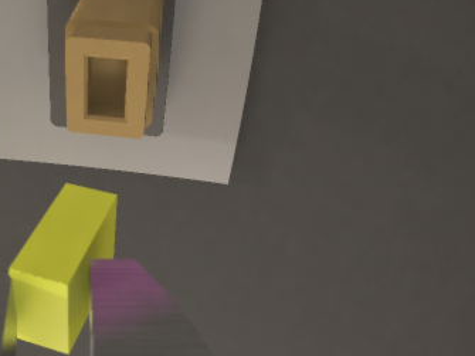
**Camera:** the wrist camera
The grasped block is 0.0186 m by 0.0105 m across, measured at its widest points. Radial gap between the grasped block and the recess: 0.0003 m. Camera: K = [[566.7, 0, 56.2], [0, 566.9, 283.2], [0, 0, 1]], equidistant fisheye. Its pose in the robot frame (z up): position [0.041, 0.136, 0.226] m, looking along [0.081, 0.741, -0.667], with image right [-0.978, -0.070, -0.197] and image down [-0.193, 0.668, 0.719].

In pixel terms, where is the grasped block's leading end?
(90, 225)
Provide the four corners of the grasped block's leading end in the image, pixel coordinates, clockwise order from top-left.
(66, 182), (117, 194), (113, 264), (67, 251)
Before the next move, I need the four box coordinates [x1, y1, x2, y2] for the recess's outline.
[86, 57, 127, 120]
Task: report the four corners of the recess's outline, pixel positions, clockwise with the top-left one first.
(87, 57), (127, 61), (124, 120), (86, 116)
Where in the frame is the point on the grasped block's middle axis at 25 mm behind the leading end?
(41, 311)
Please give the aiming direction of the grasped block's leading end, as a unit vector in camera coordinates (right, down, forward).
[0.38, -0.67, 0.63]
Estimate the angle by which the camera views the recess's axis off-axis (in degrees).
28°
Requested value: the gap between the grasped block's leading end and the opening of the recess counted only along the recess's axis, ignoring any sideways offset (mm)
59.1 mm
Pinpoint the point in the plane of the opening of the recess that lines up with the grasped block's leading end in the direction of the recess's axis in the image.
(121, 92)
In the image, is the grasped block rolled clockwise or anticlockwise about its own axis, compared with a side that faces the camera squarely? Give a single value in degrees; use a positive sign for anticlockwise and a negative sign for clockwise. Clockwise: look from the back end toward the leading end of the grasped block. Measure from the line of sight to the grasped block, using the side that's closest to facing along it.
21
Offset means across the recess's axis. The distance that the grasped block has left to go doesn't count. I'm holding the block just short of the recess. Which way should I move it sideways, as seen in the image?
Left.
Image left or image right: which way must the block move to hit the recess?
Image left
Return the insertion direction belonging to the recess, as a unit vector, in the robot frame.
[0.00, 0.00, -1.00]
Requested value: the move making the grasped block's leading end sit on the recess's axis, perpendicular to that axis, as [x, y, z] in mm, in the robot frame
[4.6, 0.0, 0.0]
